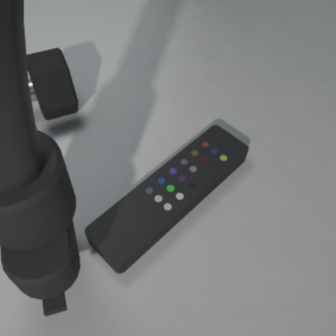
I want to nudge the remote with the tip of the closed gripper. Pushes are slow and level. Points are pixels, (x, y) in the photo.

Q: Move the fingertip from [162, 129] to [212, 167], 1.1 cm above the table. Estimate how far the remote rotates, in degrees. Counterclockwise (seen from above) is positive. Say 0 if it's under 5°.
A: -26
